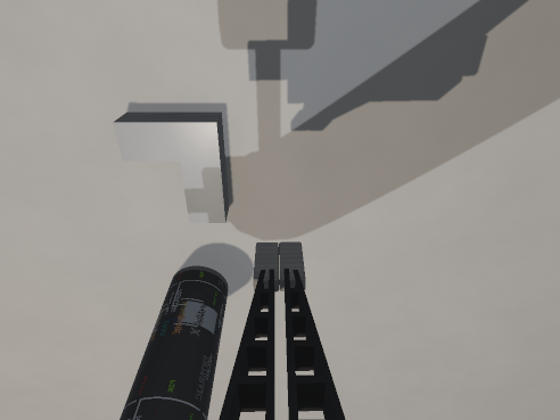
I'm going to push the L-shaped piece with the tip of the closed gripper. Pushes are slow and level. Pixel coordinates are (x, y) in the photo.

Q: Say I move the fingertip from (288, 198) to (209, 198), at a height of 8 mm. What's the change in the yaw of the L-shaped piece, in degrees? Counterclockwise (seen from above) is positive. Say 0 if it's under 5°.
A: -22
